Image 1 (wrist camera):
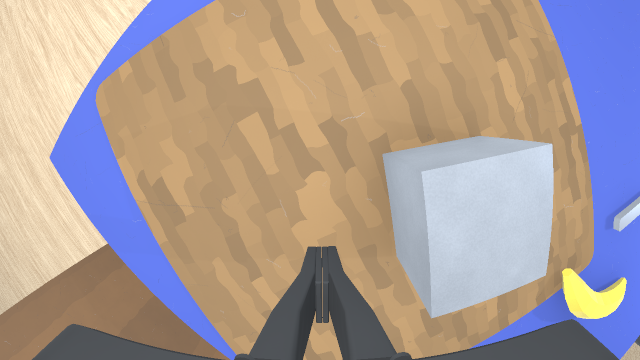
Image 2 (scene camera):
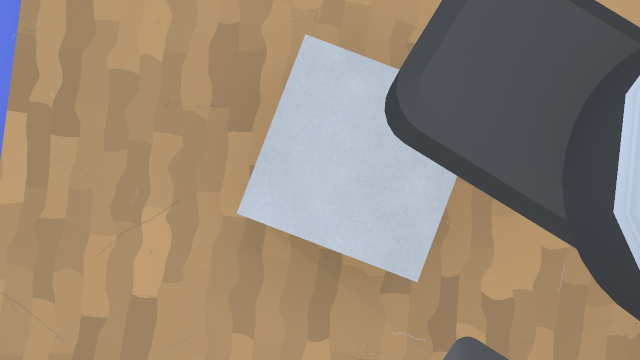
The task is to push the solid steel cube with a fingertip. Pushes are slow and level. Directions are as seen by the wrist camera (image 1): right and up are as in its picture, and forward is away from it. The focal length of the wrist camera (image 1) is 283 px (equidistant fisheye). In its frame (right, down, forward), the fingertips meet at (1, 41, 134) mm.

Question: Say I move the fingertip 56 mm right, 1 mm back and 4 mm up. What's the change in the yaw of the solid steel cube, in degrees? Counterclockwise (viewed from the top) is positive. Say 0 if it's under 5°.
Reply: 24

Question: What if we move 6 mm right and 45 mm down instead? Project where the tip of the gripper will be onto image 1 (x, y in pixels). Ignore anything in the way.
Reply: (332, 341)

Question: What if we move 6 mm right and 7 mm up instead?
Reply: (333, 251)

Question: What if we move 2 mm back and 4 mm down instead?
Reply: (322, 274)

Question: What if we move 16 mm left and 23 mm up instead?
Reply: (288, 218)
